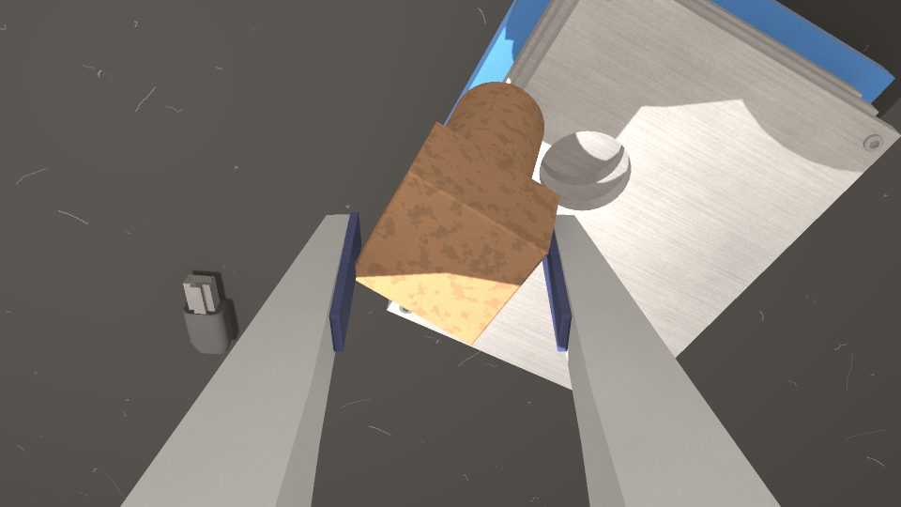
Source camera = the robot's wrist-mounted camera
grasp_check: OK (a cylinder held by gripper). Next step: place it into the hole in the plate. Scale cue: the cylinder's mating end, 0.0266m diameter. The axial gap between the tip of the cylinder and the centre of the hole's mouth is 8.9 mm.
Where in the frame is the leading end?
[498, 125]

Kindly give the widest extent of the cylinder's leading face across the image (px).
92

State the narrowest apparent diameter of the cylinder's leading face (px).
83

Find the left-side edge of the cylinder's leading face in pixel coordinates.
[453, 127]

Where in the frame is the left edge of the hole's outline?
[539, 176]

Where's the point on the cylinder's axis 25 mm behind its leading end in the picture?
[481, 167]

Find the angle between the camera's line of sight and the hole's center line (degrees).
30

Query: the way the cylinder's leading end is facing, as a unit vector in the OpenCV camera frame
[0.22, -0.57, 0.79]

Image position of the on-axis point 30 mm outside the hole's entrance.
[593, 226]

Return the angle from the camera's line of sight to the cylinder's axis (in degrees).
27

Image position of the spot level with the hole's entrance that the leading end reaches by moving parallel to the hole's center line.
[498, 112]

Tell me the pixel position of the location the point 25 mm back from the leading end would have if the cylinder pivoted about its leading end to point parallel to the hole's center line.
[496, 168]

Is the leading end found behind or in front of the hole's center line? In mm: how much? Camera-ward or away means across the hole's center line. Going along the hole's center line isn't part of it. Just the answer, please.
22.8 mm in front

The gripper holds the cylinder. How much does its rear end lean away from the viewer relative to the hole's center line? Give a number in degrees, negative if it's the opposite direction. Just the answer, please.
-1

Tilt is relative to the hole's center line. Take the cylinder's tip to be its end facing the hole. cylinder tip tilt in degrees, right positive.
9

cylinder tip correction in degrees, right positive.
-9
